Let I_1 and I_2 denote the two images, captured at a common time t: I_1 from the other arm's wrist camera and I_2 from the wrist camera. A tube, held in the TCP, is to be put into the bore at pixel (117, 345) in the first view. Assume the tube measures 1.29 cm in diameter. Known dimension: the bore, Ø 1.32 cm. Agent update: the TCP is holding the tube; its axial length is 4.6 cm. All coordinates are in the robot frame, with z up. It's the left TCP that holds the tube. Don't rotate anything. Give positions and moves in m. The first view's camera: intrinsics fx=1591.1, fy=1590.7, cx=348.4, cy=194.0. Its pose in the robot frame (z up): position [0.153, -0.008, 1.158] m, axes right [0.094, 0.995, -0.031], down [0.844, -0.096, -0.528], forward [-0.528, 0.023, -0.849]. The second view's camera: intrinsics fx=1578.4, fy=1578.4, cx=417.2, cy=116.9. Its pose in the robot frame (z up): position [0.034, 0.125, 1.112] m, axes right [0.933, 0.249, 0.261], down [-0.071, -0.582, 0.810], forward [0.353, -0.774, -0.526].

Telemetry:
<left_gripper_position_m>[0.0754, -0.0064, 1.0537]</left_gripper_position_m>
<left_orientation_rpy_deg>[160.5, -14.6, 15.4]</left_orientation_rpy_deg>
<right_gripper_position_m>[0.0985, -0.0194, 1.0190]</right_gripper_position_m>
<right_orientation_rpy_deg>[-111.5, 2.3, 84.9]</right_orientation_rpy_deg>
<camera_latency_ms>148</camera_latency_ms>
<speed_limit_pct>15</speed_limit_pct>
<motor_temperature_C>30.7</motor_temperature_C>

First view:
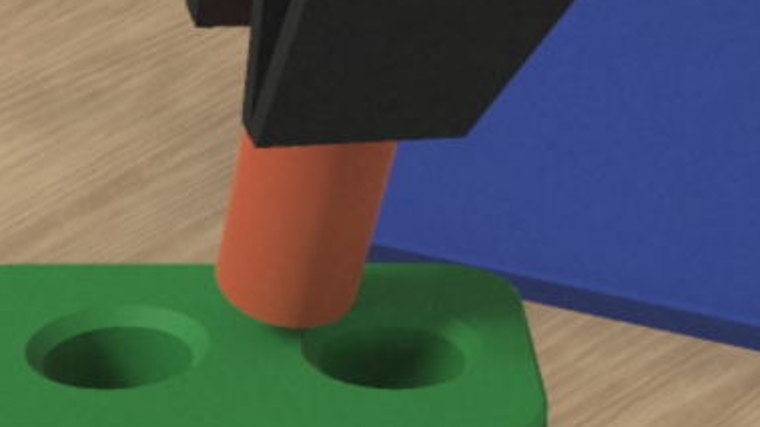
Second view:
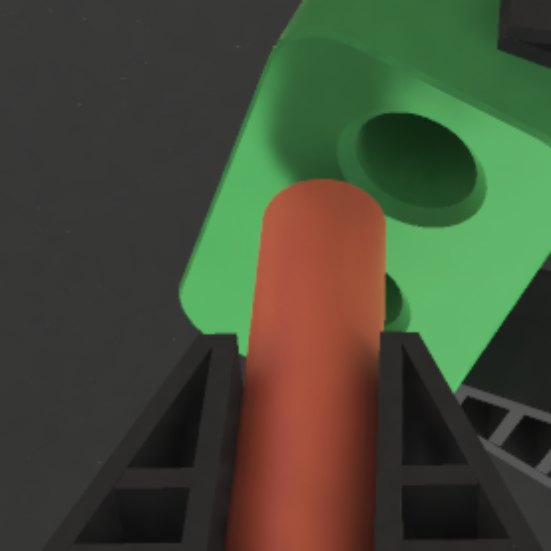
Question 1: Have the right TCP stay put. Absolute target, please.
[0.0985, -0.0194, 1.0190]
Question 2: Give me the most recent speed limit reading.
15%
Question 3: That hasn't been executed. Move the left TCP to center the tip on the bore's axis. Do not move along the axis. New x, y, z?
[0.0784, -0.0213, 1.0575]
